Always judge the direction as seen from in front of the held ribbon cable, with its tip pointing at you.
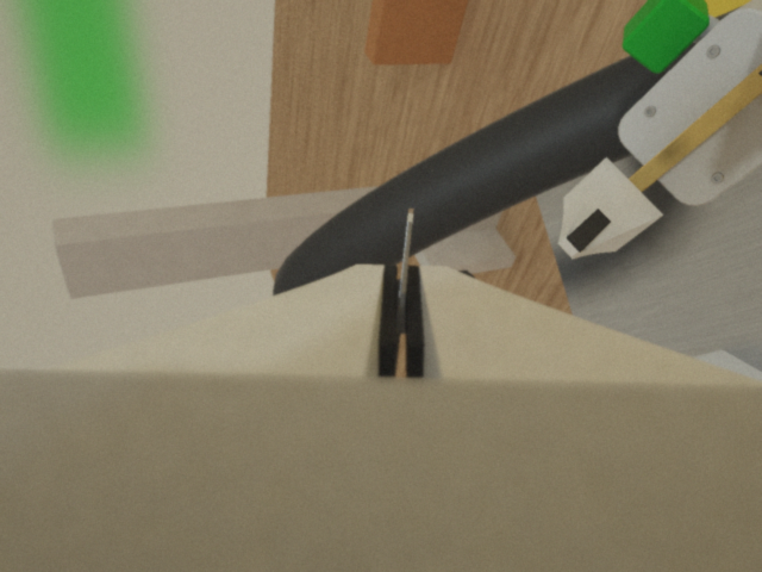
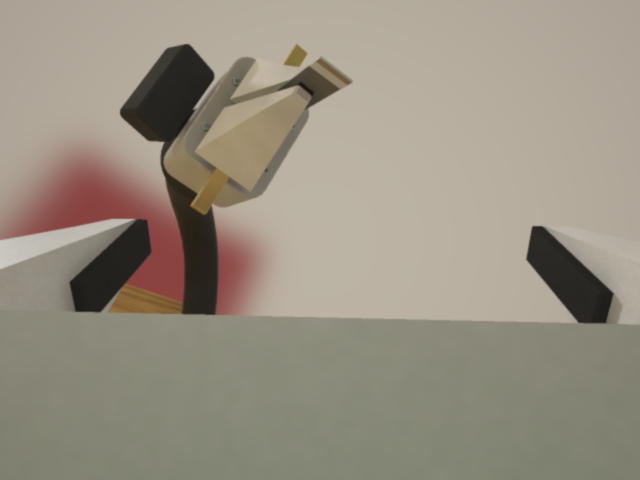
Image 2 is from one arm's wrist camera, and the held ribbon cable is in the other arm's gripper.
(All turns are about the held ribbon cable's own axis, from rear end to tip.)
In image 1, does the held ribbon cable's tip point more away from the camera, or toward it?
away
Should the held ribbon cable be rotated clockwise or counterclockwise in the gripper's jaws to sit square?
clockwise
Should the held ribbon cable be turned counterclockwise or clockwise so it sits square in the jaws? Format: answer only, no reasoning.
clockwise
